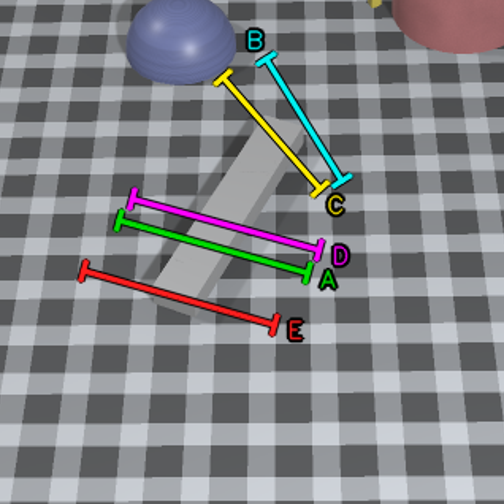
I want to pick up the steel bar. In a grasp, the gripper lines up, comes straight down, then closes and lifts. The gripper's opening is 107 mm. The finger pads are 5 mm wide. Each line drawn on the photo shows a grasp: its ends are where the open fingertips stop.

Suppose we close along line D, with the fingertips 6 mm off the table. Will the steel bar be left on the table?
No
